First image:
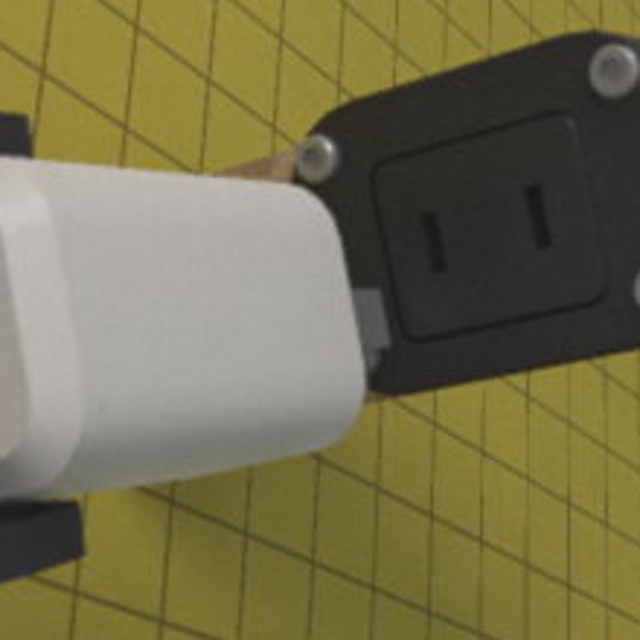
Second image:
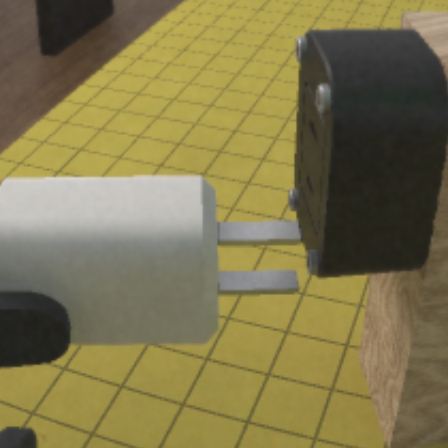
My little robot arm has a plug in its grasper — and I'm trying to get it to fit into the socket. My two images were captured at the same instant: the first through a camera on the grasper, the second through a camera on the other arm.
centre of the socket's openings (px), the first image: (485, 230)
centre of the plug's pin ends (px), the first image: (333, 330)
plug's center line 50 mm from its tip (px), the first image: (19, 342)
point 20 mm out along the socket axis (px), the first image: (389, 236)
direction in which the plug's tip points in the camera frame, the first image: [0.52, -0.03, 0.85]
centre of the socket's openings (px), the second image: (311, 158)
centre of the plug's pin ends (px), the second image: (299, 257)
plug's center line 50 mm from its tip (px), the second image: (56, 261)
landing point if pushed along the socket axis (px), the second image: (312, 256)
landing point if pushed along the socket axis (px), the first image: (346, 329)
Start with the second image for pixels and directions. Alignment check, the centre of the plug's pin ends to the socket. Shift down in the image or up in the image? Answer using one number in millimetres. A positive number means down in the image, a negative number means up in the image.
-20
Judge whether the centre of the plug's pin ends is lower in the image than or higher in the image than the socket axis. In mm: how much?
lower, 20 mm
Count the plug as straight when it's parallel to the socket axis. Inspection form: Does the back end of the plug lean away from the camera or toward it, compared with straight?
The back end leans 3° away from the camera.
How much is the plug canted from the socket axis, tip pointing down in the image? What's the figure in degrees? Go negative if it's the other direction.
+2
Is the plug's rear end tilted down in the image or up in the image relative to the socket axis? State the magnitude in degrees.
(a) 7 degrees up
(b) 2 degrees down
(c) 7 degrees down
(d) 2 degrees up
d
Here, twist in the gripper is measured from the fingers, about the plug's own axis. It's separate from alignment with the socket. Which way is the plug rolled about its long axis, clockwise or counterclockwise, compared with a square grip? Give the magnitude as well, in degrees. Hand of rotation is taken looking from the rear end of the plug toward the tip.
counterclockwise, 7 degrees
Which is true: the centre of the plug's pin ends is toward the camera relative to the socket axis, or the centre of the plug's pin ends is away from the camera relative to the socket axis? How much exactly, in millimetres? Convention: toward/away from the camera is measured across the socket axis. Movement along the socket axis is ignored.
away, 6 mm
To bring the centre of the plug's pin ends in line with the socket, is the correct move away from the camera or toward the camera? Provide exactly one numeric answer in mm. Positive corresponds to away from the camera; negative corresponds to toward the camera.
-6
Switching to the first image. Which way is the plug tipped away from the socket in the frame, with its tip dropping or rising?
dropping
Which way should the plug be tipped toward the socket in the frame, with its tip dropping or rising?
rising
